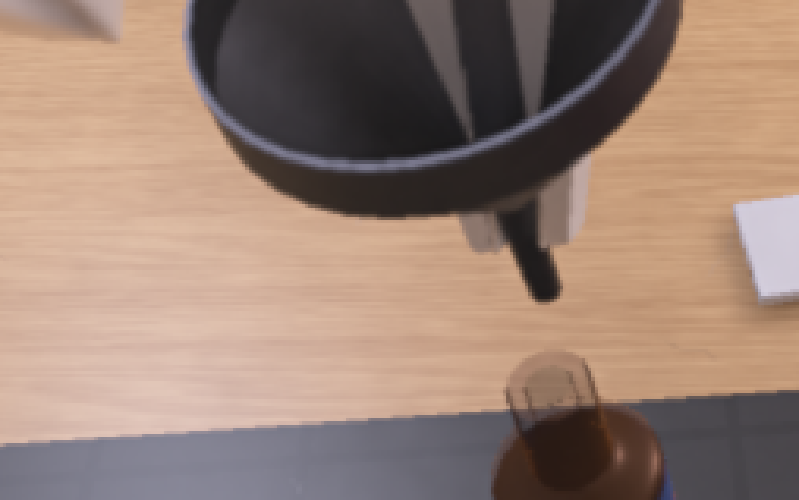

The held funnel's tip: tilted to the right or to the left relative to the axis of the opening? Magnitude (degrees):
right, 2°
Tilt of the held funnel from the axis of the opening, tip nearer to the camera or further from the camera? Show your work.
Tip at (545, 289)
50 mm back along its center line: (469, 88)
If it were straight, that would be at (473, 54)
The difference has a component of 29.2 px nearer to the camera
At about 4.53 px/mm, that's 29.2 / 4.53 = 6.4 mm
Its tail end leans asin(6.4 / 50) = 7° that way, so its tip points further from the camera
Answer: further
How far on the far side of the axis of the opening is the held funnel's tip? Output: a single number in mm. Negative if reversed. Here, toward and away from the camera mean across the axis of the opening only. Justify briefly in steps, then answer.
Tip at (545, 289), opening at (548, 385)
Gap along the axis ≈ 20.9 mm
Pushed straight in, it lands at (571, 372)
Its miss has a component of 4.8 px further from the camera
Scale that way ≈ 4.7 px/mm
Offset = 4.8 / 4.7 = 1.0 mm
Answer: 1.0
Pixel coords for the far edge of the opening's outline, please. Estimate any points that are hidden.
(543, 366)
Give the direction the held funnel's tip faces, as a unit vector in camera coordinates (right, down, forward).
[0.20, 0.68, 0.71]
